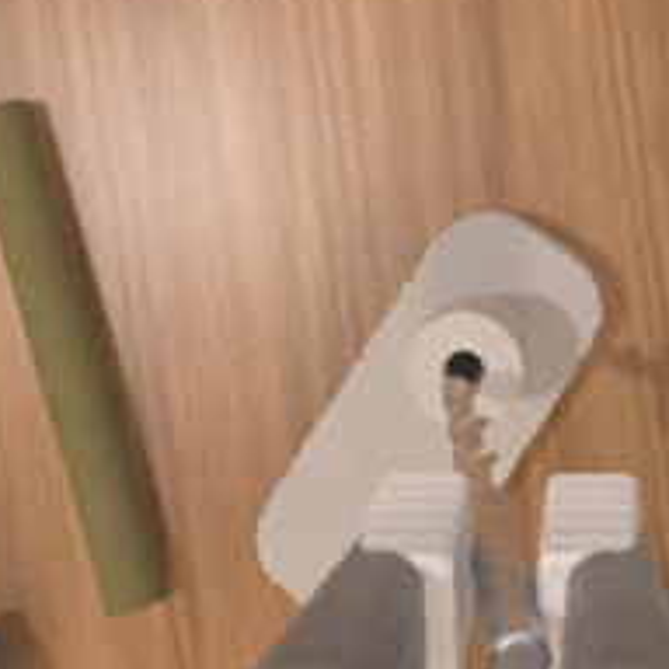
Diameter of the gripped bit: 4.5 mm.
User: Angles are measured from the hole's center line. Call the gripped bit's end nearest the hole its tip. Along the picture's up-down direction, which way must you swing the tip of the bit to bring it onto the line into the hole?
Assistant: Downward
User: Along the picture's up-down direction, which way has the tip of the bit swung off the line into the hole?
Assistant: Upward
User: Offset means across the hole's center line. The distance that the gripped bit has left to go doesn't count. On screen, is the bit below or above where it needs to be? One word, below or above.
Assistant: below
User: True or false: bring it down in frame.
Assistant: False
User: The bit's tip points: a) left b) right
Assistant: a
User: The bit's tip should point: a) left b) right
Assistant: b
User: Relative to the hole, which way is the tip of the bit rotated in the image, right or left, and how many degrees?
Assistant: Left, 8 degrees
